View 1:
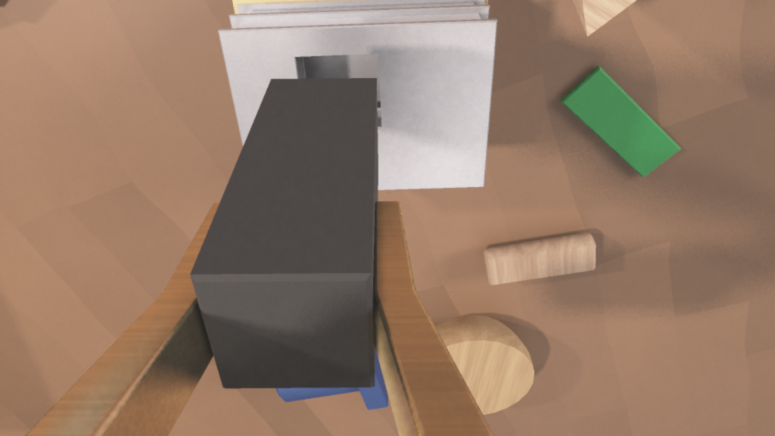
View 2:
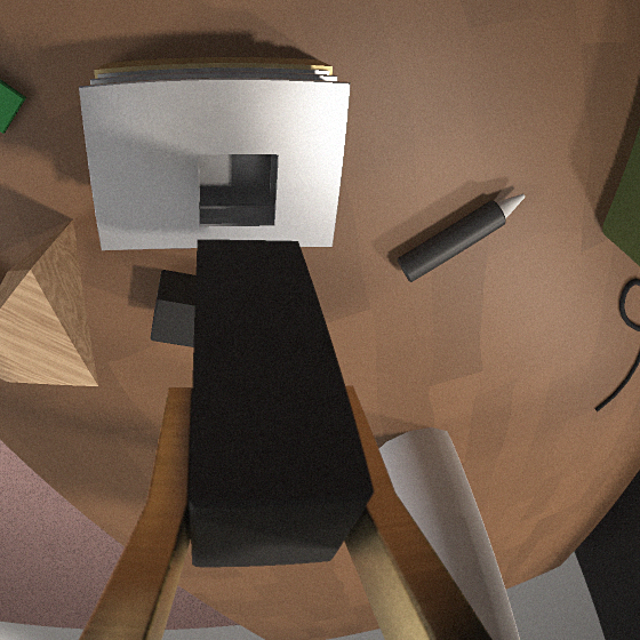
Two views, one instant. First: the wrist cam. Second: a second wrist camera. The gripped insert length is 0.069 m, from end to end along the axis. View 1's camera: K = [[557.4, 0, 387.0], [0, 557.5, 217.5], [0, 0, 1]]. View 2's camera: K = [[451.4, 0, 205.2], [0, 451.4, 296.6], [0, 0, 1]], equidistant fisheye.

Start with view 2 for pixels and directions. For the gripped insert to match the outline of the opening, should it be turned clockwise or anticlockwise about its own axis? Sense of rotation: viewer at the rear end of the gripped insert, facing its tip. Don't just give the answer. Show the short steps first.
Across its tip, its midline runs from [200, 280] to [289, 281]
Matched to the opening, that would run from [200, 281] to [289, 279]
So it's rolled about 2° clockwise
So: anticlockwise
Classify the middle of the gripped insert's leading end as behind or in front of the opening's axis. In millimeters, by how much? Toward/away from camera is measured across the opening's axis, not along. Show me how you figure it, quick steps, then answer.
View 2: tip at [245, 280], opening at [237, 191]
View 1: tip at [327, 124], opening at [339, 94]
Let g be the gap along the axis, d the offset away from view 2's camera, and s the offset to the right in view 2
s ≈ -1.5 mm
In view 2 it looks 22.8 mm out along the axis: 0.39 g + 0.92 d + 0.01 s = 22.8
In view 1 it looks 7.7 mm out along the axis: 0.41 g - 0.85 d + 0.33 s = 7.7
Solving: g = 38.0 mm, d = 8.7 mm
So: behind, 8.7 mm
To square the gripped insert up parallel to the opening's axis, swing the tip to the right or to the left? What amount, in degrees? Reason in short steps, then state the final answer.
Tip at [245, 280]
50 mm back along its center line: [263, 441]
If it were straight, that would be at [263, 441]
The difference has a component of 0.0 px to the right
At about 5.74 px/mm, that's 0.0 / 5.74 = 0.0 mm
Its rear end leans asin(0.0 / 50) = 0° that way
So: 0 degrees
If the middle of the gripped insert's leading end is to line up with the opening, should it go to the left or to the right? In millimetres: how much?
right, 1.5 mm
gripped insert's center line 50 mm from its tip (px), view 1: [304, 256]
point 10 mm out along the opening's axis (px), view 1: [337, 108]
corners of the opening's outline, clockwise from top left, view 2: [197, 154], [278, 154], [274, 225], [199, 226]
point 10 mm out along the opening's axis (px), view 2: [239, 204]
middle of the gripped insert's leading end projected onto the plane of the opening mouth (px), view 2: [236, 216]
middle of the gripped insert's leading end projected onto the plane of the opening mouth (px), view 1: [338, 67]
